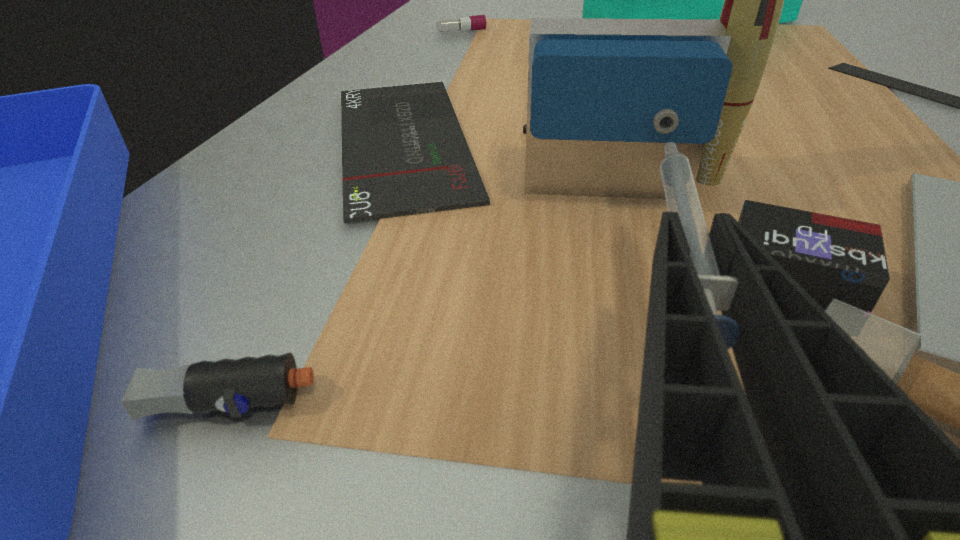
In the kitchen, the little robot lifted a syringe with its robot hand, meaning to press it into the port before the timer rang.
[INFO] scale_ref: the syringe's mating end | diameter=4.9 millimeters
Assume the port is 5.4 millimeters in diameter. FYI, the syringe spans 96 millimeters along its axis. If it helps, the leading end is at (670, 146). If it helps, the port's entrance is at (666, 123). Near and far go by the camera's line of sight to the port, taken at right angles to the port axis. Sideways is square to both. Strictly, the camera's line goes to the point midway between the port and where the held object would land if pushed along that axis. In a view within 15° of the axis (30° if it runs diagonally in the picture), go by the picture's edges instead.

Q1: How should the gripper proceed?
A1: Tilt the syringe's rear end 2.2° right, pivoting on its leading end. Shift the syringe 1.4 mm right and 0.9 mm closer to the camera. Then guide it straight in.
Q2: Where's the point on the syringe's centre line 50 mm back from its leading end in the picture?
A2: (688, 226)
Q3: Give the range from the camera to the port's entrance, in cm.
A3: 24.1 cm
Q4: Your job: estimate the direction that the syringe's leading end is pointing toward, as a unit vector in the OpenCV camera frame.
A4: [0.14, -0.64, 0.75]
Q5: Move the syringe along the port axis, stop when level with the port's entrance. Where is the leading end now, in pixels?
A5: (663, 126)
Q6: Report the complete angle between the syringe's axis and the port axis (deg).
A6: 2.3°
